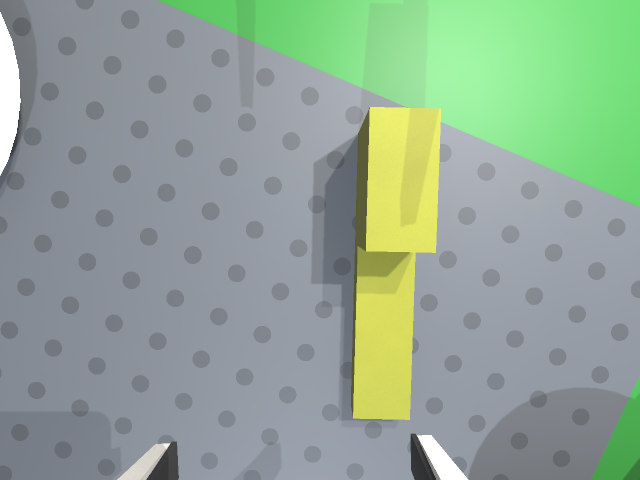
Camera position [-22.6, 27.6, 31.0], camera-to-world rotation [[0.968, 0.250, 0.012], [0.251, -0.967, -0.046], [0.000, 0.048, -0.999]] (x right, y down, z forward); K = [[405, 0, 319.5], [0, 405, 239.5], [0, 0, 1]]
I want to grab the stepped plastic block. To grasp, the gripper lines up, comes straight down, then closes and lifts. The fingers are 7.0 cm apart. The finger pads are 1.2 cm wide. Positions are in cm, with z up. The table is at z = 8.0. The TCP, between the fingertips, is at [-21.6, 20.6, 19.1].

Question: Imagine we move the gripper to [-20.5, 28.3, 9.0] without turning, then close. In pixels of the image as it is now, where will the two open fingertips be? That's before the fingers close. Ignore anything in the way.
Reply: [296, 221] and [425, 217]

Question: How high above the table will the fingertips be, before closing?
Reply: 1.0 cm

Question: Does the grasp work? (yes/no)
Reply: yes
